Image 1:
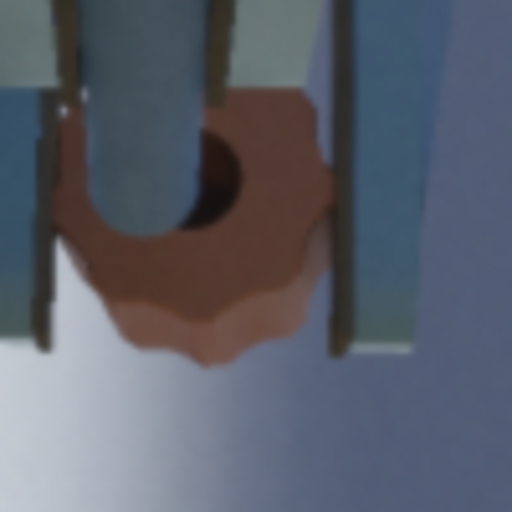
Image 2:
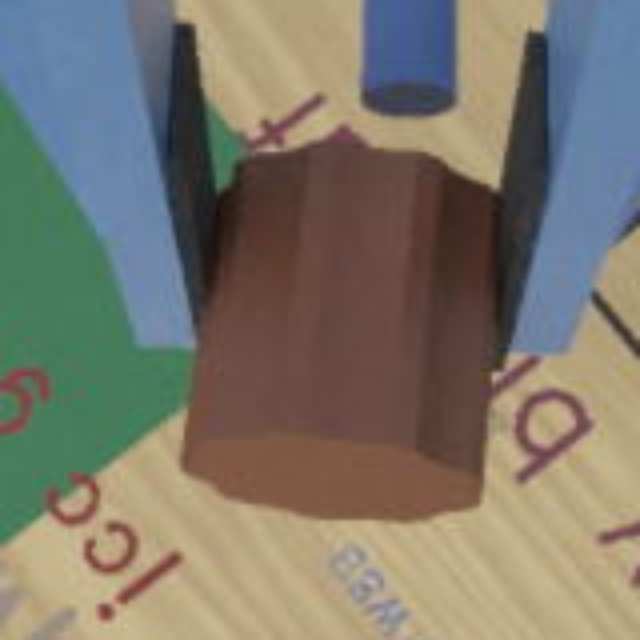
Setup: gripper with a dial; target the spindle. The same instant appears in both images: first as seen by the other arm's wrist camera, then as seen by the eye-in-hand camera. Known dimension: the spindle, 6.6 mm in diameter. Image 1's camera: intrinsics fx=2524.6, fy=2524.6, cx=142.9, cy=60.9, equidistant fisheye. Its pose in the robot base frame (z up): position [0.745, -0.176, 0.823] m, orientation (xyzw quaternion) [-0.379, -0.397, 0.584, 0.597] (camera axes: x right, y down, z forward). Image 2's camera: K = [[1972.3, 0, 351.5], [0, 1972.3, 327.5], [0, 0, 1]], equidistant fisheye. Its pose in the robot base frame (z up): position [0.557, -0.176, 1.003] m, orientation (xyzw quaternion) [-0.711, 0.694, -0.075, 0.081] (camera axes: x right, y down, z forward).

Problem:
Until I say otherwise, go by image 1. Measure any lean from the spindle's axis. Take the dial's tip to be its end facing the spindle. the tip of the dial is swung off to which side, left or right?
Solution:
left
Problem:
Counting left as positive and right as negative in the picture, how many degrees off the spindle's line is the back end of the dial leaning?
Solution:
-4.4°
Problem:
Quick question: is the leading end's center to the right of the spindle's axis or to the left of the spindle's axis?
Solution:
right
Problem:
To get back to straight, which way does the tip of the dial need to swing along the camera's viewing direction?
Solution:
Away from the camera
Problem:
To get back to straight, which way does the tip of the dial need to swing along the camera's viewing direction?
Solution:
Away from the camera
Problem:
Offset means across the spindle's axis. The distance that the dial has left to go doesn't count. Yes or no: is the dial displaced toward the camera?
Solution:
No
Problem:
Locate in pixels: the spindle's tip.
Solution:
[143, 185]
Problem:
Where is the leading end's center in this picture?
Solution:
[189, 178]
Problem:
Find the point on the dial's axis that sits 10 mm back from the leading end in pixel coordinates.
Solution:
[198, 211]
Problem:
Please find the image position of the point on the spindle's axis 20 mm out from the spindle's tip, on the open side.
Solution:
[143, 274]
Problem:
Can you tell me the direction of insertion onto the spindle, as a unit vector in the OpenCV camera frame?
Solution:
[0.00, -0.35, -0.94]
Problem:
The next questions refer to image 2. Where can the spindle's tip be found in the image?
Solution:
[408, 100]
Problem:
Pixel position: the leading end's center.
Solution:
[363, 202]
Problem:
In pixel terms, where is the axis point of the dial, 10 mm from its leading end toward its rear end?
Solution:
[347, 347]
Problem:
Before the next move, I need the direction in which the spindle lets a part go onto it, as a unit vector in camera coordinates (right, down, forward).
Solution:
[0.02, -0.96, 0.27]
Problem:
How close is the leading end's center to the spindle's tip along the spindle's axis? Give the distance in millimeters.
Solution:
8 mm
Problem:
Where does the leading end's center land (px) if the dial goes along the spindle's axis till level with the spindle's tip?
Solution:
[366, 81]
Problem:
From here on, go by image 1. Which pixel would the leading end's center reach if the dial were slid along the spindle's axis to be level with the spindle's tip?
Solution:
[192, 136]
